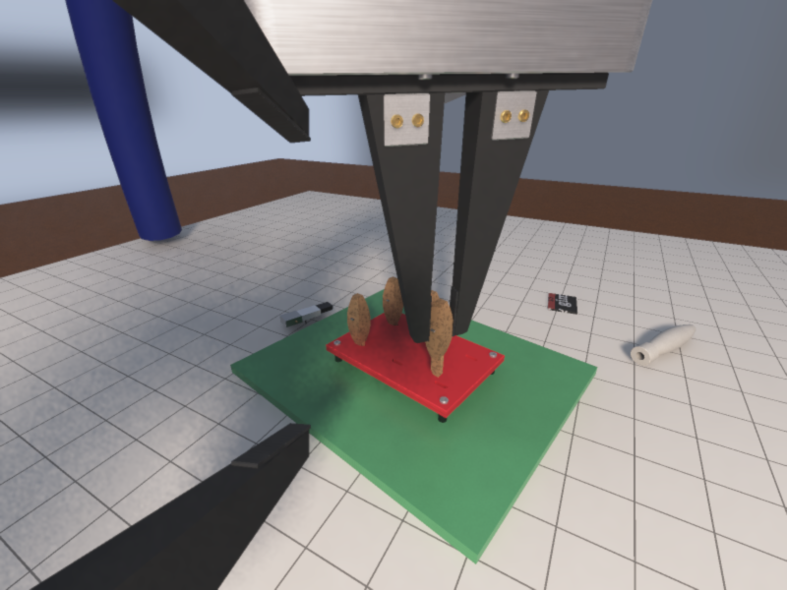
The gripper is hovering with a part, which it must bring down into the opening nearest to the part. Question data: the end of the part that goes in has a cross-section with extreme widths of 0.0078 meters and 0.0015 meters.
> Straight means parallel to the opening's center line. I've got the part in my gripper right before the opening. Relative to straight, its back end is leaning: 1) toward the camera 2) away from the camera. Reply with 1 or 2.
1

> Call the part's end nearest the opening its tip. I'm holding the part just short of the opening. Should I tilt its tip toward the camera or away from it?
Toward the camera.

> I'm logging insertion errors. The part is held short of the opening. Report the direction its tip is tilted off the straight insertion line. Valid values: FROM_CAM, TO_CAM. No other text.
FROM_CAM

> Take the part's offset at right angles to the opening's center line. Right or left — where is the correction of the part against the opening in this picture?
Right
